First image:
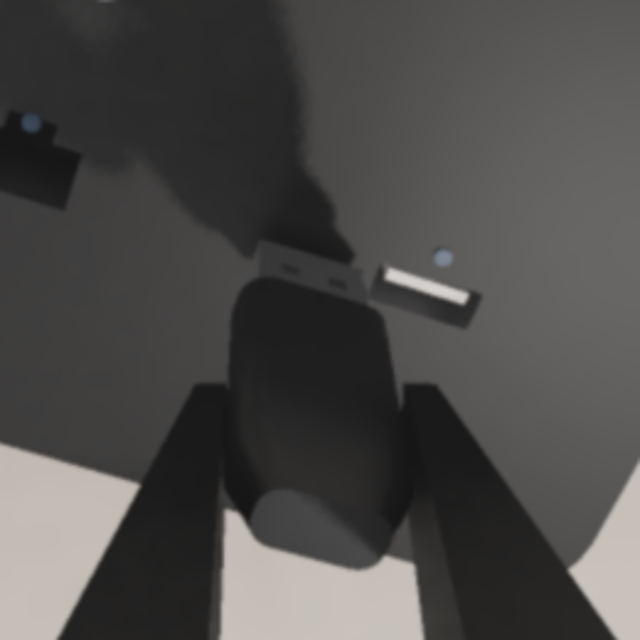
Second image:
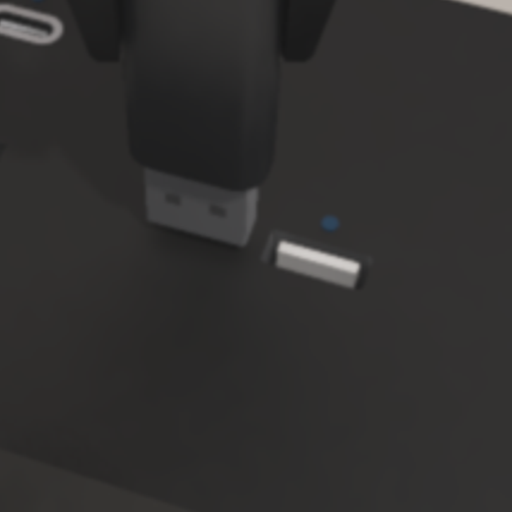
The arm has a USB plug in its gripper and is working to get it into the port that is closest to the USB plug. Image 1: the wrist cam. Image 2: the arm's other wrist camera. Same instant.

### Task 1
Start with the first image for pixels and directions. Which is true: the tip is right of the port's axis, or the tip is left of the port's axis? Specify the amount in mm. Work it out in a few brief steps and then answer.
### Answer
Tip at (305, 271), port at (424, 296)
Gap along the axis ≈ 2.1 mm
Pushed straight in, it lands at (305, 263)
Its miss has a component of 113.4 px left
Scale that way ≈ 8.99 px/mm
Offset = 113.4 / 8.99 = 12.6 mm
So: left, 12.6 mm
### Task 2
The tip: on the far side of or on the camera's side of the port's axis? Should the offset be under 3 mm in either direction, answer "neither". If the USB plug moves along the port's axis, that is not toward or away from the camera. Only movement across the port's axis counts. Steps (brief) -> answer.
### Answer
The first image: tip at (305, 271), port at (424, 296)
The second image: tip at (201, 219), port at (316, 259)
Let g be the gap along the axis, d the offset away from the first image's camera, and s the offset to the right in the first image
s ≈ -12.6 mm
In the first image it looks -5.6 mm out along the axis: 0.46 g + 0.88 d + 0.08 s = -5.6
In the second image it looks 2.9 mm out along the axis: 0.57 g - 0.78 d + 0.26 s = 2.9
Solving: g = 2.2 mm, d = -6.3 mm
So: camera's side
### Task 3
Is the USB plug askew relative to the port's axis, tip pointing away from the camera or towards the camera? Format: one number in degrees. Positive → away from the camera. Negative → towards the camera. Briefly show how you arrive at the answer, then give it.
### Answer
Tip at (305, 271)
30 mm back along its center line: (314, 415)
If it were straight, that would be at (314, 415)
The difference has a component of 0.0 px away from the camera
At about 9.53 px/mm, that's 0.0 / 9.53 = 0.0 mm
Its tail end leans asin(0.0 / 30) = 0° that way
So: 0
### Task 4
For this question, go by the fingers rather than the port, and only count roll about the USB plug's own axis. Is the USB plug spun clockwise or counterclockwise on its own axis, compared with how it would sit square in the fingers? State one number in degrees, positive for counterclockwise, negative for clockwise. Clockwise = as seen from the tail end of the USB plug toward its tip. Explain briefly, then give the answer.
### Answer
Across its tip, its midline runs from (253, 255) to (357, 287)
Square in the fingers, that would run from (250, 271) to (360, 271)
So it's rolled about 18° clockwise
So: -18
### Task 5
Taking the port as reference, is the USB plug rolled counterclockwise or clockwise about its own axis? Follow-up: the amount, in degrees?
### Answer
counterclockwise, 1°
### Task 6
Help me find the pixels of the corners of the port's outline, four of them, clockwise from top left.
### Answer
(381, 261), (484, 294), (466, 330), (365, 298)
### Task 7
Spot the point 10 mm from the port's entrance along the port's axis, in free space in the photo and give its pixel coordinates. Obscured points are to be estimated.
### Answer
(434, 338)
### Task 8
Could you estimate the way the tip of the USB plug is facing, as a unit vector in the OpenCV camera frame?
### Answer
[0.00, -0.45, 0.89]
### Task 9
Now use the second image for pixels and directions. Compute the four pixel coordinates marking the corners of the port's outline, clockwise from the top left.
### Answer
(272, 228), (373, 257), (361, 290), (260, 261)
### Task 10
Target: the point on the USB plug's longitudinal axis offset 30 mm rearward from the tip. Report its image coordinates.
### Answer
(201, 35)
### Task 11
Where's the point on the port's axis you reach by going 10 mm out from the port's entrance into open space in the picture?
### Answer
(323, 207)
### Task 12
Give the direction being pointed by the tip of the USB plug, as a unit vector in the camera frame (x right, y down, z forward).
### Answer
[0.00, 0.48, 0.87]
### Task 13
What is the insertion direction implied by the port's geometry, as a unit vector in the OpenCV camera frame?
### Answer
[0.00, 0.48, 0.87]
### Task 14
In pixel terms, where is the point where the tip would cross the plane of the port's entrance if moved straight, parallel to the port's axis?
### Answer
(201, 230)
